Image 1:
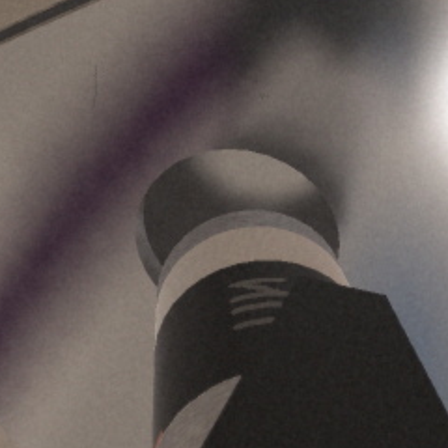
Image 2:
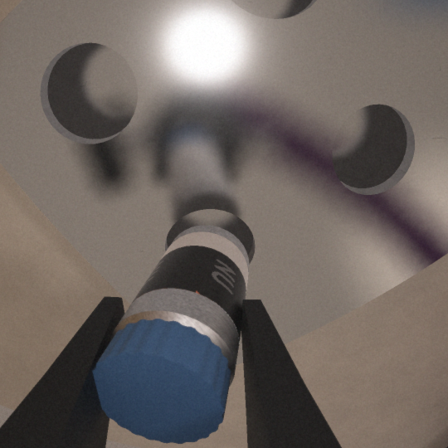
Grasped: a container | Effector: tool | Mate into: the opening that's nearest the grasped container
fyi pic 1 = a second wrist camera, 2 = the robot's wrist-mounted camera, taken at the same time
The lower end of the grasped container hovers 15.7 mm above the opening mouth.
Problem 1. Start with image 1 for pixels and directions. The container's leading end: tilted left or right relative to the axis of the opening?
left
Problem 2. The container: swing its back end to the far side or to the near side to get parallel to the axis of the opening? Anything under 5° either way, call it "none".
far side
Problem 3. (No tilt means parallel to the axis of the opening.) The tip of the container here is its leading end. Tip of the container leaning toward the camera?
No
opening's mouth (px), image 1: (235, 244)
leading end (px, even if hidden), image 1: (250, 292)
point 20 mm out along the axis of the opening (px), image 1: (220, 304)
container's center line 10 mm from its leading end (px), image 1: (255, 320)
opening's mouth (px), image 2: (210, 249)
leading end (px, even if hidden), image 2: (208, 261)
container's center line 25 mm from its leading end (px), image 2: (196, 294)
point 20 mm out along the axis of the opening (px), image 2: (210, 277)
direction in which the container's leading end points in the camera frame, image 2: [0.19, -0.30, 0.94]
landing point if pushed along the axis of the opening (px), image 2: (208, 240)
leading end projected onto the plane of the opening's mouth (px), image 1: (259, 245)
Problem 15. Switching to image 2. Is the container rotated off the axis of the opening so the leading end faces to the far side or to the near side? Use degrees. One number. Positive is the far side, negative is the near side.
+10
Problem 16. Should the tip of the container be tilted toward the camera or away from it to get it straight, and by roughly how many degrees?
Toward the camera, 10°
